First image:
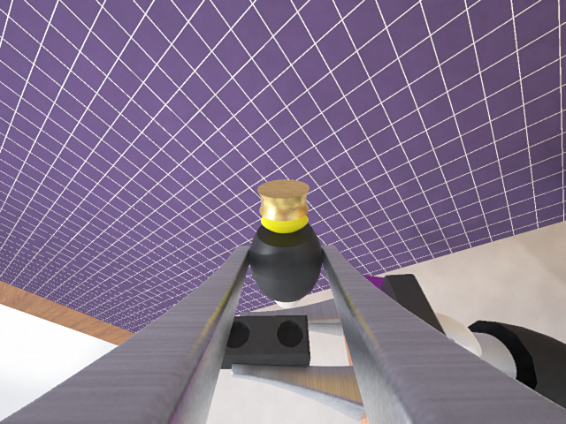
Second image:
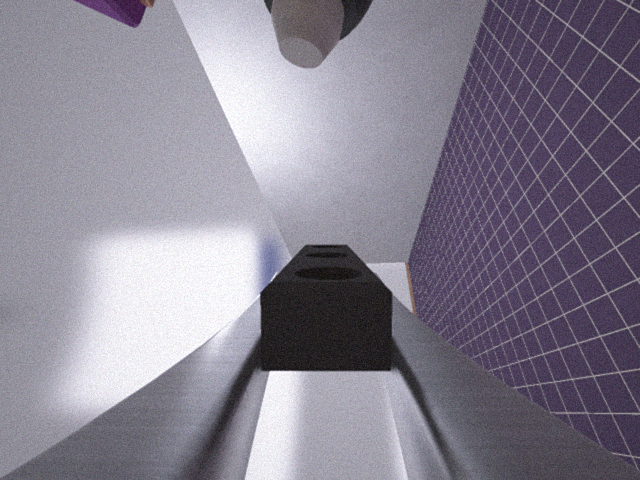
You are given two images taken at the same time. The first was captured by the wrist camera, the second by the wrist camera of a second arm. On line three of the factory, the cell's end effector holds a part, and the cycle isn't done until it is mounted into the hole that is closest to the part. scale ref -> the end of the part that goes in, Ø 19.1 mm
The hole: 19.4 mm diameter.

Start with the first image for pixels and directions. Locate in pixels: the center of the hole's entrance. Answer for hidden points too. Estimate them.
[290, 332]

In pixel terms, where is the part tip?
[287, 299]

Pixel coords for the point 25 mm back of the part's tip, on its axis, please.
[286, 263]

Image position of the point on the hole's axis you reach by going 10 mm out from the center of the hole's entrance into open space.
[290, 326]

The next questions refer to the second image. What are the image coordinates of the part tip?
[301, 54]

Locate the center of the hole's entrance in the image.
[329, 272]

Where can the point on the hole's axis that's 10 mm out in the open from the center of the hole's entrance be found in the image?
[329, 237]

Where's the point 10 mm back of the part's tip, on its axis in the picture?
[308, 16]

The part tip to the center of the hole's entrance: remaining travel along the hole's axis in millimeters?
59.9 mm

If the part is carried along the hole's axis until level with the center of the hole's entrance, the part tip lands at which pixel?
[302, 270]

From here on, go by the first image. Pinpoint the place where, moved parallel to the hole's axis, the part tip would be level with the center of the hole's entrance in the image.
[287, 344]

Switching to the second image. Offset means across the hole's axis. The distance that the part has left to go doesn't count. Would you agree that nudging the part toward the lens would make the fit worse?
No

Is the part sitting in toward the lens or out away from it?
out

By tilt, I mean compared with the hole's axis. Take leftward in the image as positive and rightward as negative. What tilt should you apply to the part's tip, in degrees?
-12°

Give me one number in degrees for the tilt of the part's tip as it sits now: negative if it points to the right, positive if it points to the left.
+12°

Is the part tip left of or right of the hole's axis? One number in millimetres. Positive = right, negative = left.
-7.7

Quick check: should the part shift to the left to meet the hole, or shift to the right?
It should shift to the right.

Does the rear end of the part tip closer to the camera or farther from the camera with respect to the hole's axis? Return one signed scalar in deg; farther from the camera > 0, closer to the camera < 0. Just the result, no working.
1

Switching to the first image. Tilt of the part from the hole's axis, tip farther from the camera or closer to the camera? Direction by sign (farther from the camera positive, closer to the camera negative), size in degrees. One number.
-12

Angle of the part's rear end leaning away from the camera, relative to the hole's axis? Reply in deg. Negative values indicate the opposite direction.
12
